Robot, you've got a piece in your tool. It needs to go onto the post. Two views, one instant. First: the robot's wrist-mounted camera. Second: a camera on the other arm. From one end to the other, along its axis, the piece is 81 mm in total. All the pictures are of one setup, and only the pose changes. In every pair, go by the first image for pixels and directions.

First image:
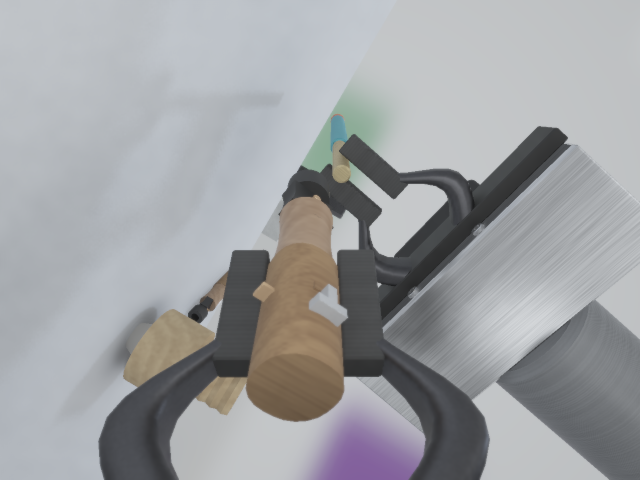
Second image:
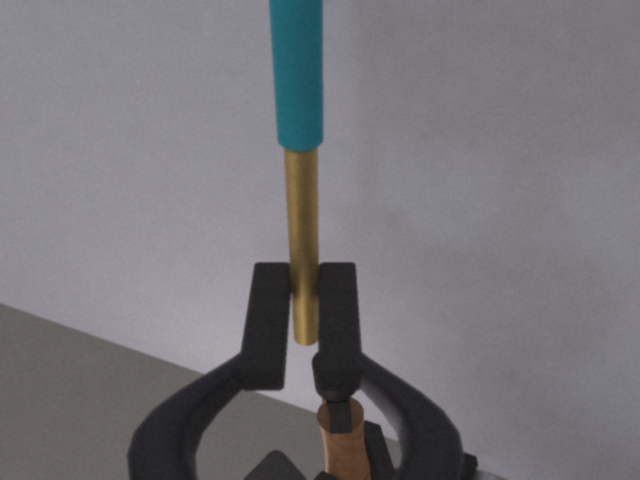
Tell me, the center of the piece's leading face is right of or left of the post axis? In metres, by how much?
Left, 0.0112 m
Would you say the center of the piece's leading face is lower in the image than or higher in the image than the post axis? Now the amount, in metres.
Lower, 0.0003 m
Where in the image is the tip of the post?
(341, 174)

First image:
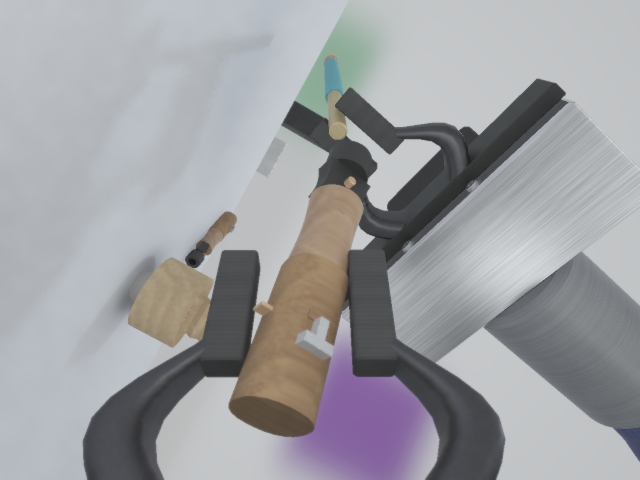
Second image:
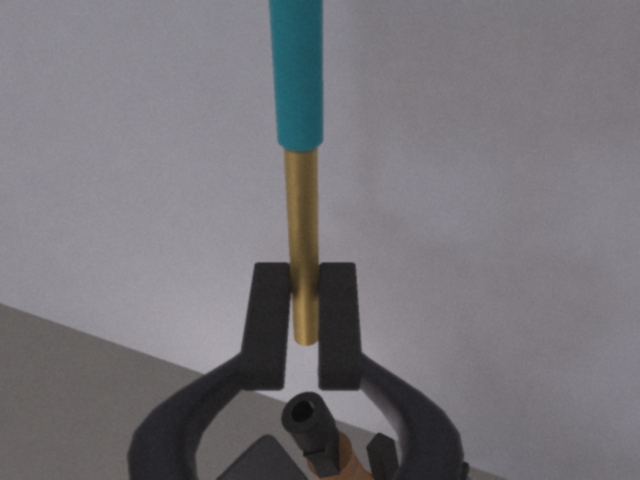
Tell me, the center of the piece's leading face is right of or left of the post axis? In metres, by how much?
Right, 0.0029 m
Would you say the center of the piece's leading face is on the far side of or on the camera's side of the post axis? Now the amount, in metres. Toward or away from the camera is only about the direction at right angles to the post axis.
Far side, 0.0007 m
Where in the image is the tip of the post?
(338, 131)
